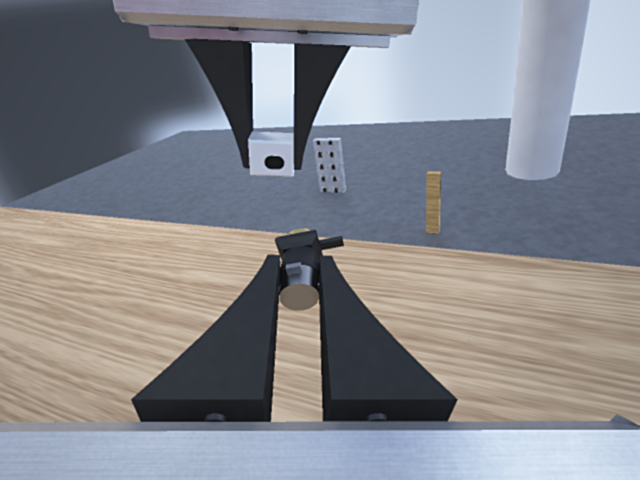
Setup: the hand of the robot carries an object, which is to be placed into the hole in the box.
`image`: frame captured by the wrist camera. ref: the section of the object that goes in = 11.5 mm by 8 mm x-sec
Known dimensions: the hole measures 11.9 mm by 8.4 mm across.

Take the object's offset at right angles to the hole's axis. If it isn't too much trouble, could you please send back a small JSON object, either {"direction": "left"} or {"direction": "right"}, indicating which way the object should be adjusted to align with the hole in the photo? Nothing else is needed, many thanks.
{"direction": "left"}
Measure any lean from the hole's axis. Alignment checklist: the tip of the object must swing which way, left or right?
right
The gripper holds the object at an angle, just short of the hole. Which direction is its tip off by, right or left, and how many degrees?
Left, 2 degrees
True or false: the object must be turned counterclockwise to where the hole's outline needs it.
False
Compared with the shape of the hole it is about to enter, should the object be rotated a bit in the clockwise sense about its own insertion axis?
Yes
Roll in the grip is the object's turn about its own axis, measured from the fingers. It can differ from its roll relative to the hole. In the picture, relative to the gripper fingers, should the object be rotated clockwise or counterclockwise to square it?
It should be rotated clockwise.
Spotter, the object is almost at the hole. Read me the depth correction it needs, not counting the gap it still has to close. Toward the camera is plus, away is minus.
+4.2 mm
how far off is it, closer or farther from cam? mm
farther, 4.2 mm
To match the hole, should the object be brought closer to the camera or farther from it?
Closer
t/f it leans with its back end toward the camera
false
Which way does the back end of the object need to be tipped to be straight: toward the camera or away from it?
The back end needs to be tipped toward the camera.
